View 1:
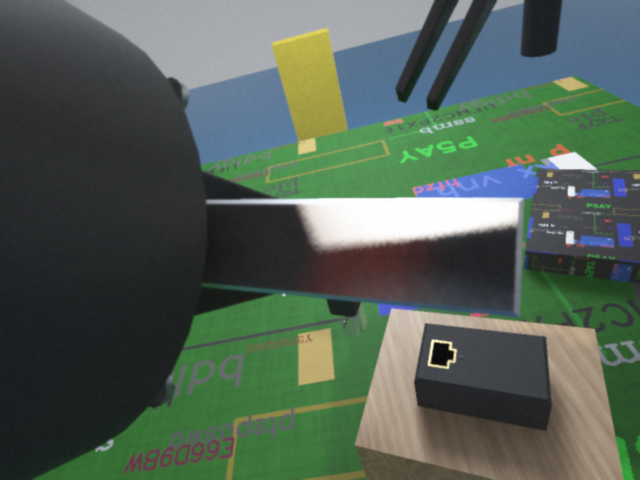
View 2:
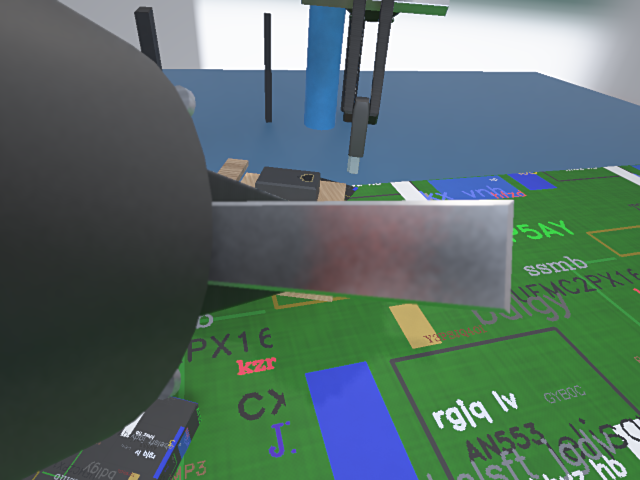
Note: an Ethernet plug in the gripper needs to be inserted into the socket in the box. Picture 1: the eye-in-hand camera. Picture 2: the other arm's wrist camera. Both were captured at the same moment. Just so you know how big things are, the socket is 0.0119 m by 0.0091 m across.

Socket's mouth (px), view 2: [308, 177]
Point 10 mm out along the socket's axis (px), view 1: [438, 339]
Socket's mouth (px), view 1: [440, 353]
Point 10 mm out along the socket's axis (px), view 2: [308, 166]

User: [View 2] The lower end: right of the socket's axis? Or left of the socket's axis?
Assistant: Right

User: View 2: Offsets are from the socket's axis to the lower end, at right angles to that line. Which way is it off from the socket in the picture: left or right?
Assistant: Right
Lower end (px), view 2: [353, 170]
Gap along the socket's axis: 0.0110 m
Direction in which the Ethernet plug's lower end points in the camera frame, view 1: [0.22, 0.78, 0.58]
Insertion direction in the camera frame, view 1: [0.23, 0.78, 0.59]
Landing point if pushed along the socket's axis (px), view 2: [352, 183]

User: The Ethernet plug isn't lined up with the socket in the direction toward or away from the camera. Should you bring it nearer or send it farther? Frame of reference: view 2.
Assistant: Farther

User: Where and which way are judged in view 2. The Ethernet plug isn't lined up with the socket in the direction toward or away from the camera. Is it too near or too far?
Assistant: Too near
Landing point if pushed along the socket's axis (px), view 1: [358, 341]

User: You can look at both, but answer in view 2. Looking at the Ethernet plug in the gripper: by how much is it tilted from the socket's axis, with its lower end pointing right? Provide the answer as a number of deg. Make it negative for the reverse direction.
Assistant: 0
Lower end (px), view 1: [353, 325]
